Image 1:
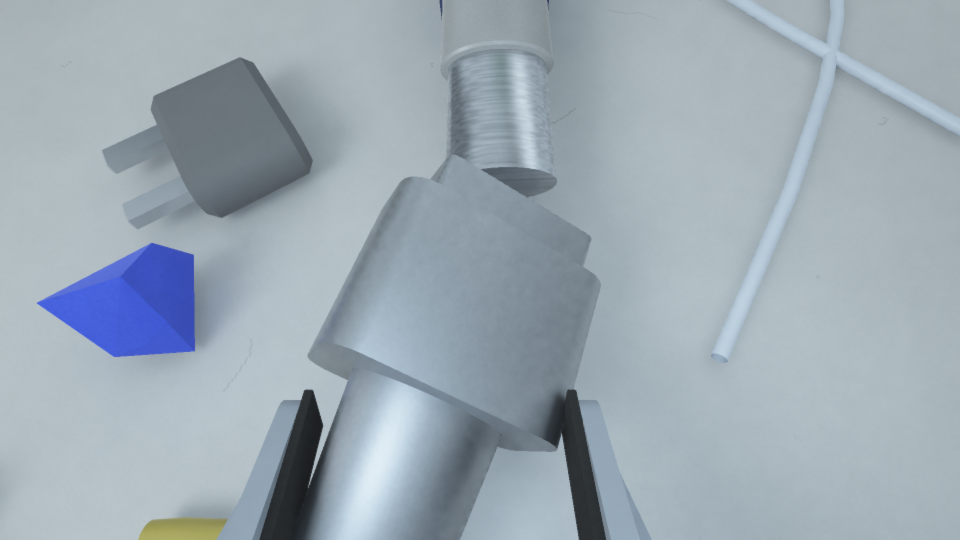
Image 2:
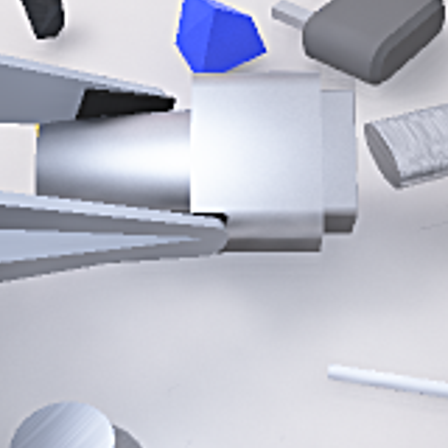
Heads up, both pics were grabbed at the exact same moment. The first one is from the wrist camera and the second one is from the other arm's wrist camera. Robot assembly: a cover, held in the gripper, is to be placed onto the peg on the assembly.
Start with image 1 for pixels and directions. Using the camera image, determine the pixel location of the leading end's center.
(501, 215)

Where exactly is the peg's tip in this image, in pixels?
(500, 184)

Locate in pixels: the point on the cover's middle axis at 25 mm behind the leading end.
(461, 320)

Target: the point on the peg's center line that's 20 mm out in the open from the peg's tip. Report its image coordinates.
(503, 264)

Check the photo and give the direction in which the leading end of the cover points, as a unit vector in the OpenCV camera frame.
[0.33, -0.84, 0.42]

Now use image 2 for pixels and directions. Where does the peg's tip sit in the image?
(382, 155)

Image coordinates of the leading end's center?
(353, 162)

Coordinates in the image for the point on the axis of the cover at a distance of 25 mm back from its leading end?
(258, 163)

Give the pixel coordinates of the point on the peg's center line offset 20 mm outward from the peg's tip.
(312, 173)

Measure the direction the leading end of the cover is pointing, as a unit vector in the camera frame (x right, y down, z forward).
[1.00, -0.01, 0.01]

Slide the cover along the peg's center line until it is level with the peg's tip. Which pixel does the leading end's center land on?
(382, 155)

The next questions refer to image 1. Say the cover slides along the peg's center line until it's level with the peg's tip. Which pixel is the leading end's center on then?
(500, 184)

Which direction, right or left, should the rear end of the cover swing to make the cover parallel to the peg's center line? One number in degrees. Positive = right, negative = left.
19.5

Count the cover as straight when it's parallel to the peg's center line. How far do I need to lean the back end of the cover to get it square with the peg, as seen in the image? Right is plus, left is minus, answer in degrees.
19.5°

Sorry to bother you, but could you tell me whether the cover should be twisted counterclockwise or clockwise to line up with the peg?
Counterclockwise

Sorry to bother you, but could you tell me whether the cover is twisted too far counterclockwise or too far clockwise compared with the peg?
Clockwise

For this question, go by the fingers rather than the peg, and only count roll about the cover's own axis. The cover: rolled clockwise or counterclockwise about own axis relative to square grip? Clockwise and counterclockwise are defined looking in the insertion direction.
clockwise

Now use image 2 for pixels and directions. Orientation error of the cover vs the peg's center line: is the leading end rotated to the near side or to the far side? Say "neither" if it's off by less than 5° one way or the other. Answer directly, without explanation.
near side

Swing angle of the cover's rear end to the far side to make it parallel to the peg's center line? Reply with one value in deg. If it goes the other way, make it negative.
-13.9

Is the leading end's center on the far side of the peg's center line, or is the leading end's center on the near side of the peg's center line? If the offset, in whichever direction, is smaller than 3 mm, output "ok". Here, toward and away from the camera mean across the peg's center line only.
ok

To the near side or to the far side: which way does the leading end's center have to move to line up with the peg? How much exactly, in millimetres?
0.0 mm
